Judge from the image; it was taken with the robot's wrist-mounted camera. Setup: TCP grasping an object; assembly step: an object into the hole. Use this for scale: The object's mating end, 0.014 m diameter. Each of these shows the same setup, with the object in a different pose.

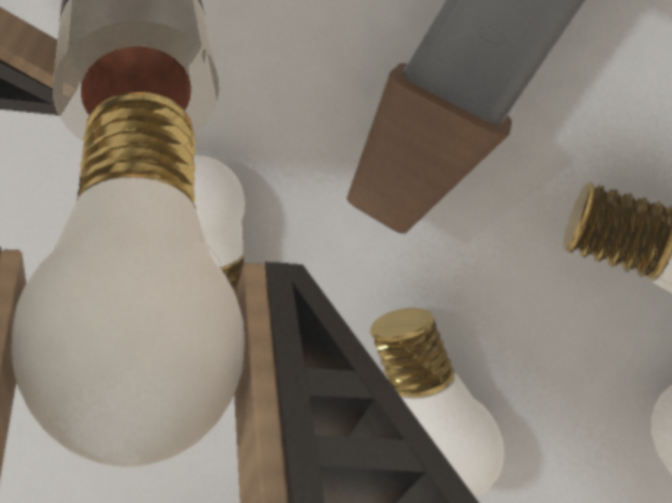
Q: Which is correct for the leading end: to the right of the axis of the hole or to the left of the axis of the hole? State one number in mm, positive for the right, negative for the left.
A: 0.3
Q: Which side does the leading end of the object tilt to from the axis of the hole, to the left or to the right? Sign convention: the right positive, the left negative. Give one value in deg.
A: 5
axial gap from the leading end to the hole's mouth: 8.1 mm

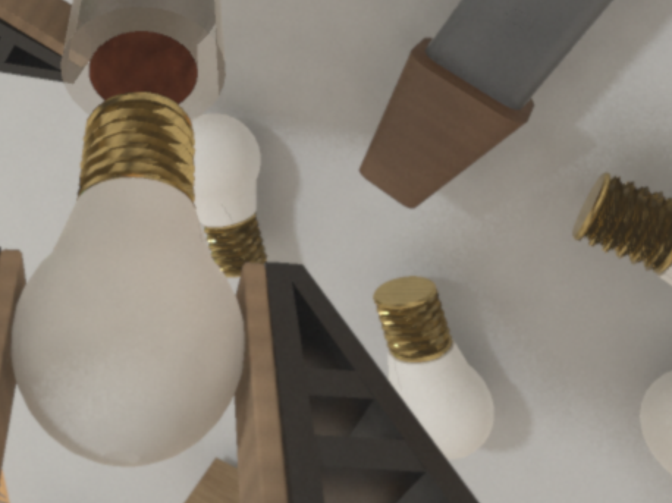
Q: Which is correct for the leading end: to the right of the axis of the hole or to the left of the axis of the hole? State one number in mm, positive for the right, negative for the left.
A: 0.0
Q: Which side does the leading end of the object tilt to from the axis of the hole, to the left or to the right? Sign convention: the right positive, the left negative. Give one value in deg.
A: 0
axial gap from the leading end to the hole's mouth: 10.7 mm

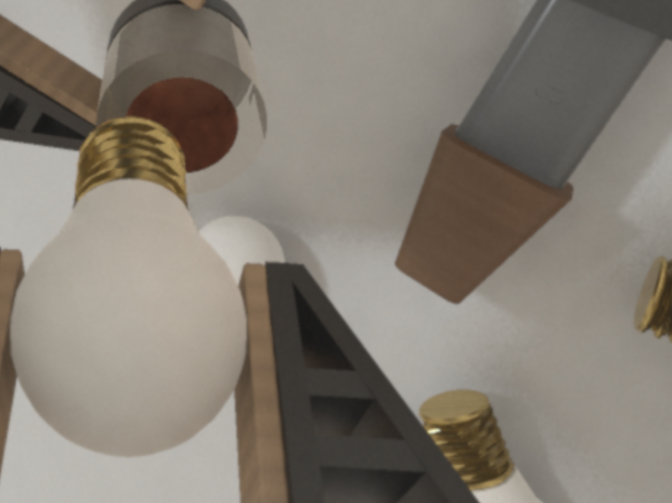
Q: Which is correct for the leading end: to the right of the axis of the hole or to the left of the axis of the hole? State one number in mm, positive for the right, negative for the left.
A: -6.5
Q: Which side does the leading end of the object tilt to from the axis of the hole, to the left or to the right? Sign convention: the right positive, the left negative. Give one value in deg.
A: -2
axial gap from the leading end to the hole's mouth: 3.1 mm

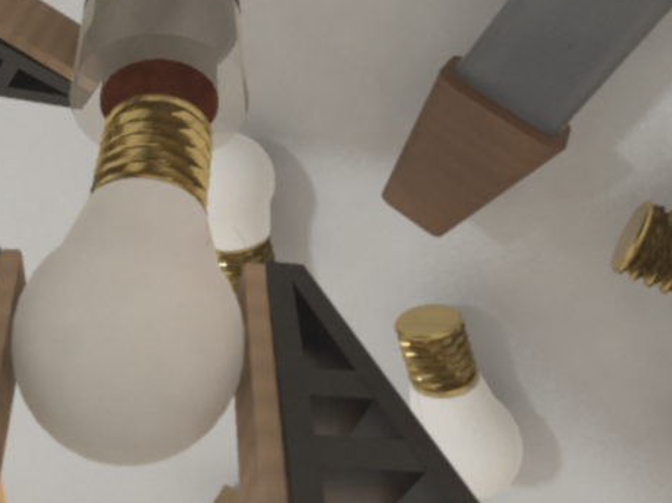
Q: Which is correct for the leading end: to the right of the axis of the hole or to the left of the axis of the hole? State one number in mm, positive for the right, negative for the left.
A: 0.1
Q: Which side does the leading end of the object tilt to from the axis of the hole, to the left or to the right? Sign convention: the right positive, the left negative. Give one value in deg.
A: 5
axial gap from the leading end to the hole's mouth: 2.4 mm

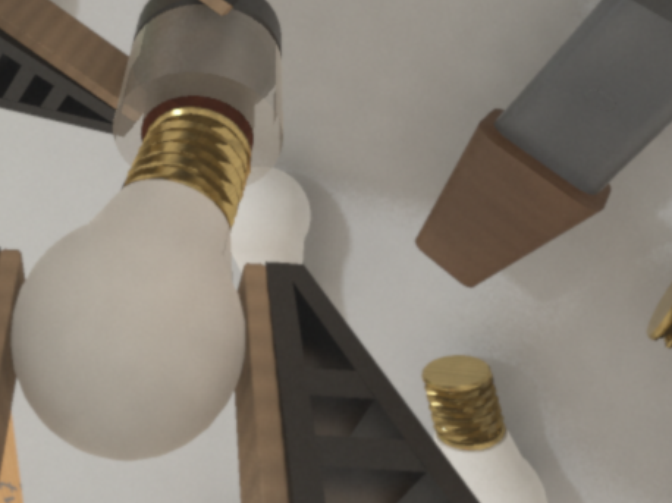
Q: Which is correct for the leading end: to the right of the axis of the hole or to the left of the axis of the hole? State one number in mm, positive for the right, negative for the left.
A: 0.6
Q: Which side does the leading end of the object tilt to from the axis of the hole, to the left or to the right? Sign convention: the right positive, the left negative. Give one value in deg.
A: 10
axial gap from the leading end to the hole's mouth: 3.6 mm

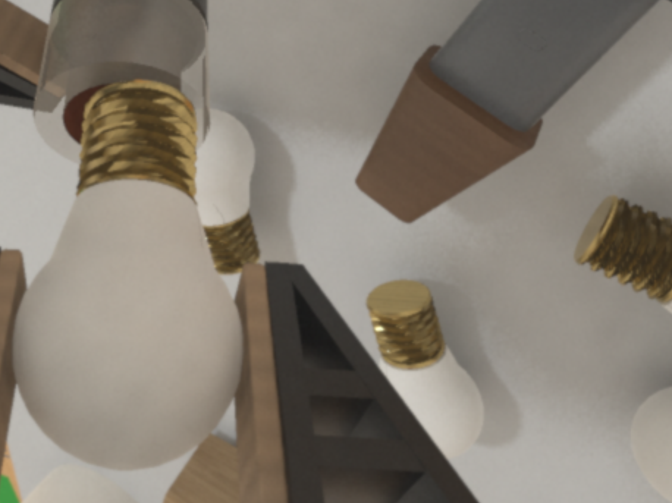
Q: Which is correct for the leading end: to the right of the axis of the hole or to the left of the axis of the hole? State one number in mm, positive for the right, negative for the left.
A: 2.4
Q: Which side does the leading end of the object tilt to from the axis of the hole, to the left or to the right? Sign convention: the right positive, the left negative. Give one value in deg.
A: 0
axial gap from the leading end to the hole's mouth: 1.0 mm

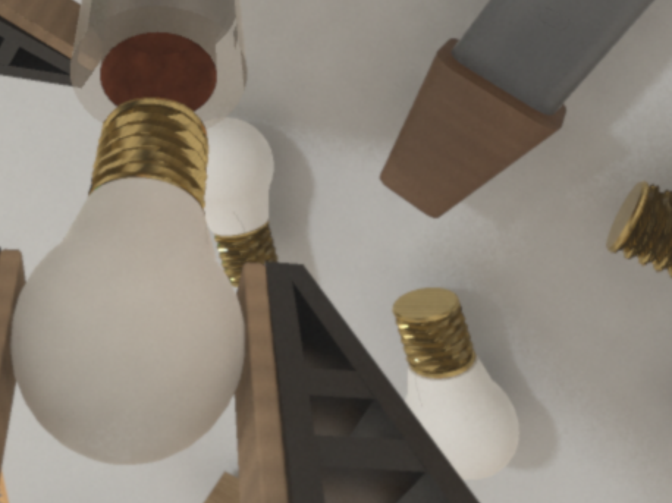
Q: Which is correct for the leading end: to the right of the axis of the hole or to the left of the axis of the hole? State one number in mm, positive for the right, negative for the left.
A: -0.1
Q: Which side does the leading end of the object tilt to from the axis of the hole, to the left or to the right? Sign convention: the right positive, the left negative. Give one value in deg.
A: 4
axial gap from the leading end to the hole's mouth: 5.5 mm

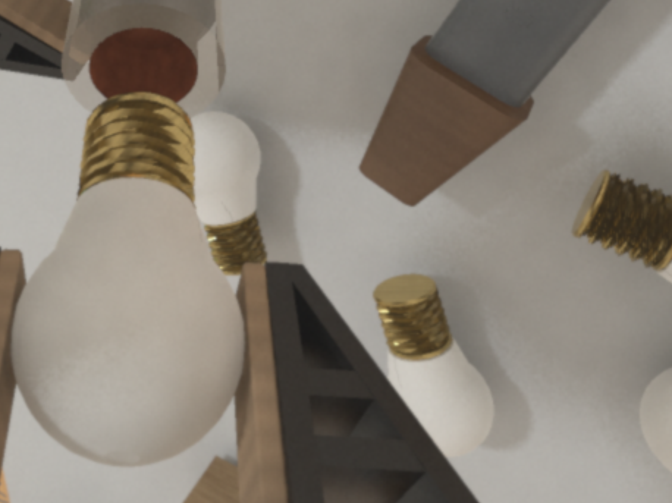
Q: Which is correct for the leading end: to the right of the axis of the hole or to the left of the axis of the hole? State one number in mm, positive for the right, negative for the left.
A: 0.0
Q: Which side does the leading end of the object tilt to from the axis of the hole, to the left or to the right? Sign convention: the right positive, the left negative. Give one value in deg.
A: 0
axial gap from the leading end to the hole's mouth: 11.2 mm
